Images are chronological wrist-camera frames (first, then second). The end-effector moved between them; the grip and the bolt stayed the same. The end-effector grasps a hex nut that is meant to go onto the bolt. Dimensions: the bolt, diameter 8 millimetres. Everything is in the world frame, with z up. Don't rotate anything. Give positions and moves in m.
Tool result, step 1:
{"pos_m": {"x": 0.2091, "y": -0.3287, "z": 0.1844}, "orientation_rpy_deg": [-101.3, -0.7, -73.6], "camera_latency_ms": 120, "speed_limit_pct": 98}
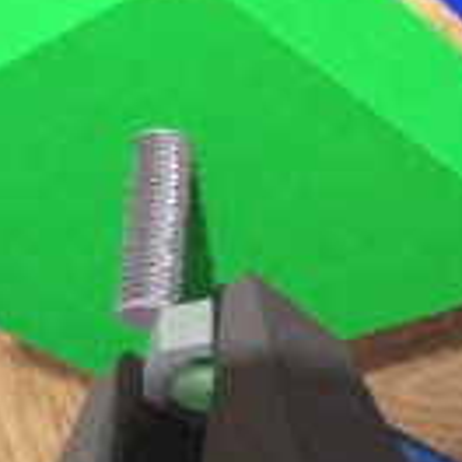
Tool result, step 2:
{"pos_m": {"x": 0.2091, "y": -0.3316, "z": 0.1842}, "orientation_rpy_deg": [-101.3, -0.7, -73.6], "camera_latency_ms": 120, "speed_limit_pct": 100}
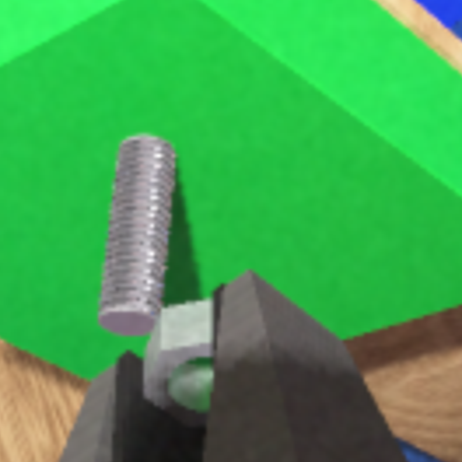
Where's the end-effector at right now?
{"x": 0.2091, "y": -0.3316, "z": 0.1842}
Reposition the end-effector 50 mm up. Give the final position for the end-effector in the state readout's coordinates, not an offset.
{"x": 0.2091, "y": -0.3316, "z": 0.2342}
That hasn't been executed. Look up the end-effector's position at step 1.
{"x": 0.2091, "y": -0.3287, "z": 0.1844}
